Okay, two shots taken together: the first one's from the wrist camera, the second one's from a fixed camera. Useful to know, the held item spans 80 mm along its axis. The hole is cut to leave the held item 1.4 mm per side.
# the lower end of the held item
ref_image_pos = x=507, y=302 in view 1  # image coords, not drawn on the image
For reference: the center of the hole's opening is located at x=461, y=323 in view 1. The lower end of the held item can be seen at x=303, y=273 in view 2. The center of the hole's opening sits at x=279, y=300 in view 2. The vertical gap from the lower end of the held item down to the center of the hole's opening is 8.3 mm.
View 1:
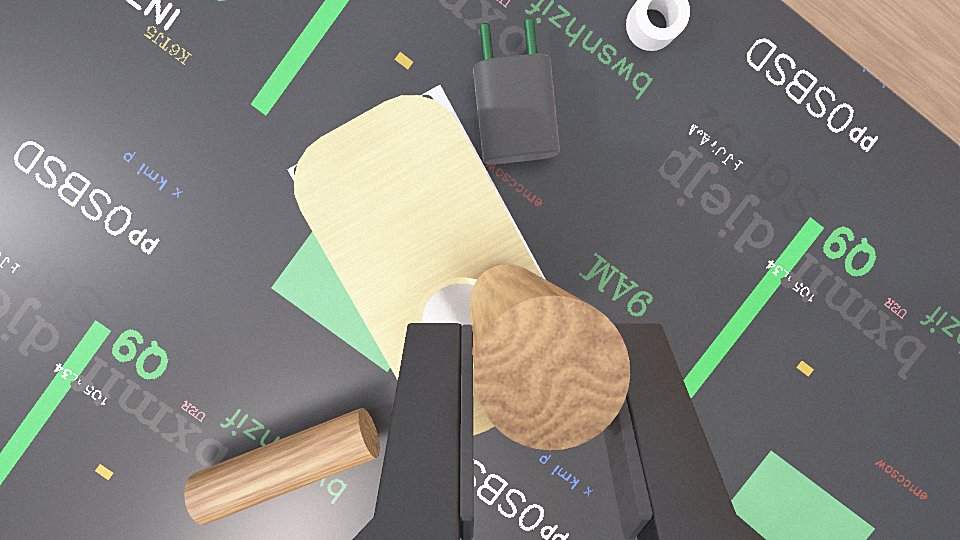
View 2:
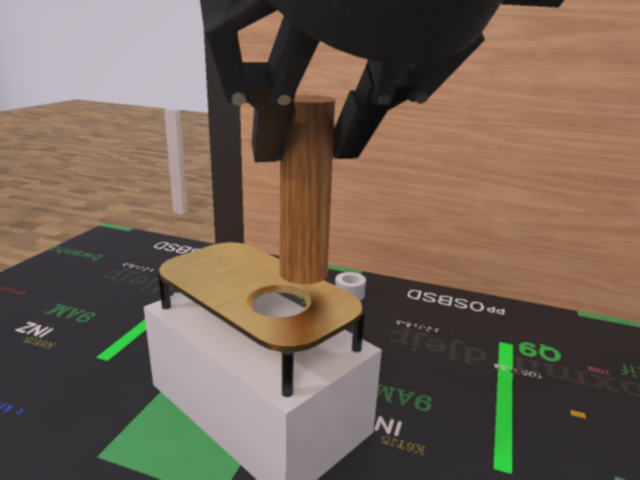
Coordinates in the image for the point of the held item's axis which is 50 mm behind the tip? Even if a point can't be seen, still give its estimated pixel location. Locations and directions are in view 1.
x=527, y=333
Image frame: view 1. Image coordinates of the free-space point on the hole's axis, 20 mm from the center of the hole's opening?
x=461, y=336
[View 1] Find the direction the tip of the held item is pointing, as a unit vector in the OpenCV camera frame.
[-0.02, -0.07, 1.00]
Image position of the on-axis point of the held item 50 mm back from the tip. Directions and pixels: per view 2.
x=306, y=170
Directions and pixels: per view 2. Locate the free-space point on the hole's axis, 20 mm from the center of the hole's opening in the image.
x=279, y=260
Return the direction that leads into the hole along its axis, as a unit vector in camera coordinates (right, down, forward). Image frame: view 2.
[-0.04, 0.91, 0.41]
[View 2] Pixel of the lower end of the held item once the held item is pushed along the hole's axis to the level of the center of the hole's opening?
x=303, y=288
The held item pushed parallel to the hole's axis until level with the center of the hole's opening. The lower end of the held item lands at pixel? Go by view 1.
x=505, y=298
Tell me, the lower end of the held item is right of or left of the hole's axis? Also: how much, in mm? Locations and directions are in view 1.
Right, 13.7 mm
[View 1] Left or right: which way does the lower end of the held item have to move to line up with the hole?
Left
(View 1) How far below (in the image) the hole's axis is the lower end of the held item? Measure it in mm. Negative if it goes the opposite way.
-8.0
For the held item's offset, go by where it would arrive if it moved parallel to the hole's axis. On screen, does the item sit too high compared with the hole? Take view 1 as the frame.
Yes
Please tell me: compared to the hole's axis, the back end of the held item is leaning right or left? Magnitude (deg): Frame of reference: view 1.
0°
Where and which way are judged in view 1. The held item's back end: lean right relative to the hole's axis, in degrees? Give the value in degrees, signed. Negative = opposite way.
0
